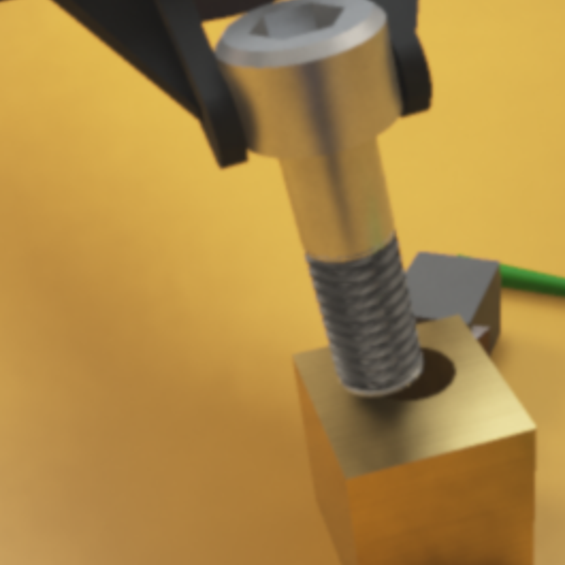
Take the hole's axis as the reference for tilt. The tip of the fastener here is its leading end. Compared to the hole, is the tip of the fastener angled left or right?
Right.
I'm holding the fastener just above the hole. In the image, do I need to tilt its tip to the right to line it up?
No
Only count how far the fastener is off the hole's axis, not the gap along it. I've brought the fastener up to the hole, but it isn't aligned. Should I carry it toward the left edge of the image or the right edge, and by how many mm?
The right edge, 5 mm
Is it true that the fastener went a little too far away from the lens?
No
